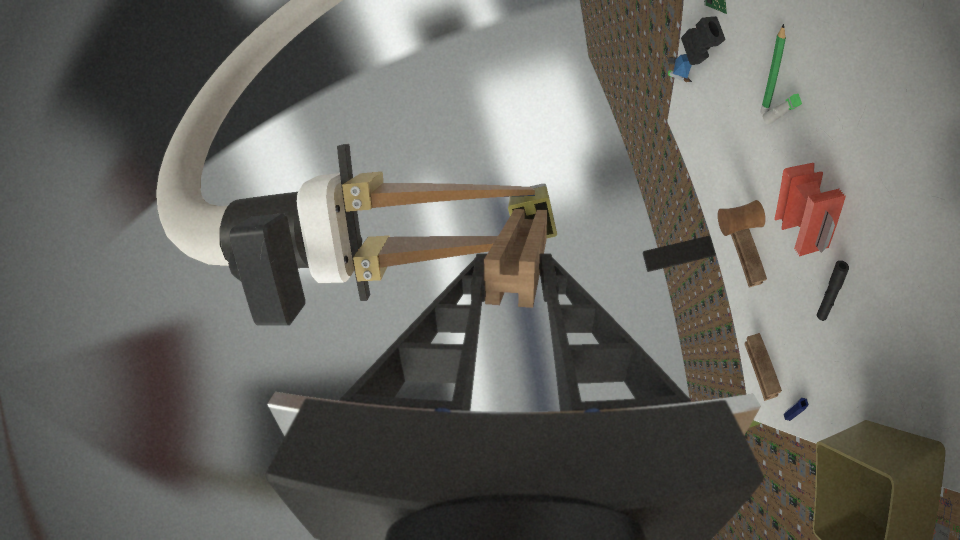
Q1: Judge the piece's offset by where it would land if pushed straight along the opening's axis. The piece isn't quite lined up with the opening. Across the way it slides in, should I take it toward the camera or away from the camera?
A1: toward
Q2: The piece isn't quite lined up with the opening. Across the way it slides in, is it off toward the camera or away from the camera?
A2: away
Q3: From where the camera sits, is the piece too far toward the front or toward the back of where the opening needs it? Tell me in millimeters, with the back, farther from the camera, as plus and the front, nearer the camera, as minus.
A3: +2 mm
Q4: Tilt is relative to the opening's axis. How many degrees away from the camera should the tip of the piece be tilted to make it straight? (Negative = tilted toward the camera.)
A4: -4°
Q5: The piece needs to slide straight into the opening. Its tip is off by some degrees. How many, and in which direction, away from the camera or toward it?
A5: 4 degrees, away from the camera.
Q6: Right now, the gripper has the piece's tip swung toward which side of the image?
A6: Right
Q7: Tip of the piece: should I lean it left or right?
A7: Left.
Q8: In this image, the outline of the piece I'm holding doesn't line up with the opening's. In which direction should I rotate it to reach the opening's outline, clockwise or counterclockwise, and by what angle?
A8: Counterclockwise, 14°.
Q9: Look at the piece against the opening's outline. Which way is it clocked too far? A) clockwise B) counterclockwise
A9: A
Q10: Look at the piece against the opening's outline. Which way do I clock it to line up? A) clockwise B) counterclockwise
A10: B
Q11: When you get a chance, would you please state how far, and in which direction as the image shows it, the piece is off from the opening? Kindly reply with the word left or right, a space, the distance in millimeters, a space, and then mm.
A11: left 2 mm
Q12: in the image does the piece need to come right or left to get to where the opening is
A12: right
